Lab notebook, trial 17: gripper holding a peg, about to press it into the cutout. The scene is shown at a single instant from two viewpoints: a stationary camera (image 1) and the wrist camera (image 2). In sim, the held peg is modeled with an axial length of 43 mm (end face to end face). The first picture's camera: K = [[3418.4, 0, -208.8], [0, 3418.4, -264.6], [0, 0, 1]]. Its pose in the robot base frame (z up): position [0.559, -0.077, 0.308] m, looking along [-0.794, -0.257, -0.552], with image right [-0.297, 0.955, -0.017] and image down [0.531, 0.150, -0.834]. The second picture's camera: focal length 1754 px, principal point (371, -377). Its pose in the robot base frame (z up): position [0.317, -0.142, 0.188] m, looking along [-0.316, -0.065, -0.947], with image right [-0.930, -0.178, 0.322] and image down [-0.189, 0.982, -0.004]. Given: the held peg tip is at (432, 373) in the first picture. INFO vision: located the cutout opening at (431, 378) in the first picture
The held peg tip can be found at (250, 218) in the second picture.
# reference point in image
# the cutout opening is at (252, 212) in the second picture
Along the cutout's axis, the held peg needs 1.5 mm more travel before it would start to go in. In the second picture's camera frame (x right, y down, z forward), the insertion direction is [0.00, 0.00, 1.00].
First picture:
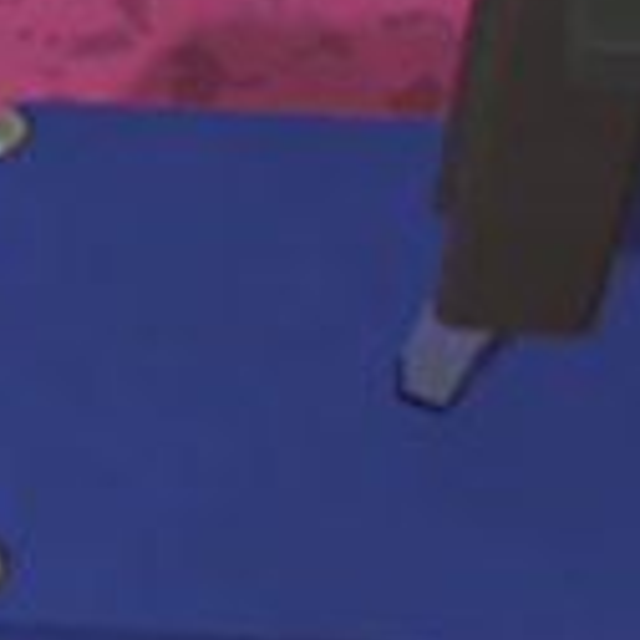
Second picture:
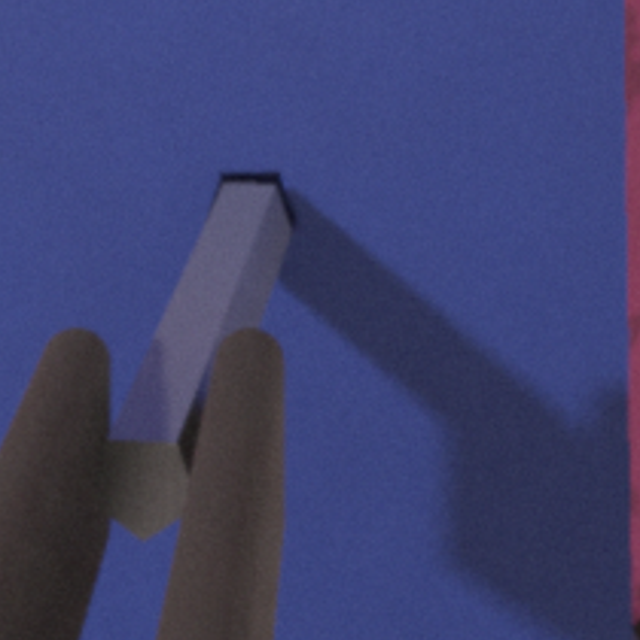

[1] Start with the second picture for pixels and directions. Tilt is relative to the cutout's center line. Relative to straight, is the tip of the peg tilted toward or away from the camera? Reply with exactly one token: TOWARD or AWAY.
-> TOWARD
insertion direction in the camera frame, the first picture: [0.05, 0.61, 0.79]
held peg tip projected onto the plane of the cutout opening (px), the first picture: (431, 379)
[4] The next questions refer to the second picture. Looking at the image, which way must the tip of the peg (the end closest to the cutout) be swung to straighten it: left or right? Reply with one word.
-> left
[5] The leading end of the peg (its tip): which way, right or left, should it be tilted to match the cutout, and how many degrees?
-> Left, 4.7°
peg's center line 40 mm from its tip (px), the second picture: (151, 463)
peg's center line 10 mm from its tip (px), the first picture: (450, 341)
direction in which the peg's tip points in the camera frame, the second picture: [0.10, -0.09, 0.99]
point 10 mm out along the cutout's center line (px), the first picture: (440, 337)
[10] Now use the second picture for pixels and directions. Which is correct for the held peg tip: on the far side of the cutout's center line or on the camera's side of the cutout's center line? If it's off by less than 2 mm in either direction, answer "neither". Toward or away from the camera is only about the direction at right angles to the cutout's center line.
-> neither
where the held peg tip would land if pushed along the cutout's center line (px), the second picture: (251, 212)
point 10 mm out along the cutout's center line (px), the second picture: (244, 250)
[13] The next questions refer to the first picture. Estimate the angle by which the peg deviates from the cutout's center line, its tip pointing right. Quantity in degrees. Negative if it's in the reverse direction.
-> -6.5
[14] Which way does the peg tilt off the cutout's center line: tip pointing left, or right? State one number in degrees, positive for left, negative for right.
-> 6.5
